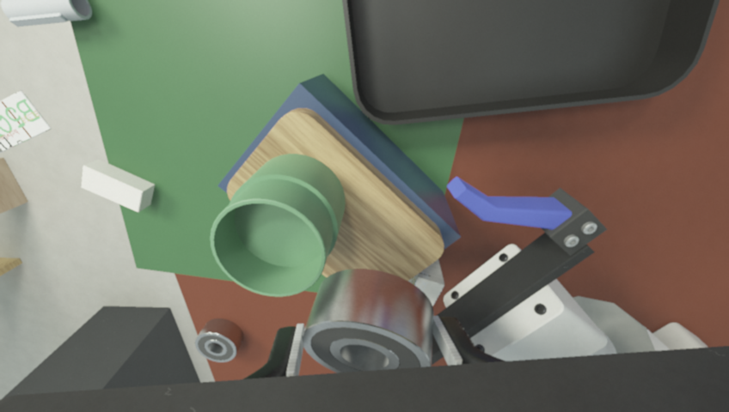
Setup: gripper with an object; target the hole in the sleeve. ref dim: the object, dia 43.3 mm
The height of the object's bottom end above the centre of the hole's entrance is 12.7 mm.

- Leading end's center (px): (374, 305)
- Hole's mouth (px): (267, 252)
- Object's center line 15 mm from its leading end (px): (366, 344)
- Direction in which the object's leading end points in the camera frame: [0.21, -0.64, 0.73]
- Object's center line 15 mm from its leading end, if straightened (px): (372, 338)
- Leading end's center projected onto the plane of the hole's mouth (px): (375, 283)

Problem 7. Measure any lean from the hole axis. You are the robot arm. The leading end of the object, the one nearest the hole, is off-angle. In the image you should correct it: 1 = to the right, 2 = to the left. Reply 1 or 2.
2

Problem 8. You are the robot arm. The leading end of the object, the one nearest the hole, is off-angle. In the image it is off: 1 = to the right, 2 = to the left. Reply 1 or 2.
1

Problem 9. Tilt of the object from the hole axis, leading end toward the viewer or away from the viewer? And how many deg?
Toward, 16 degrees
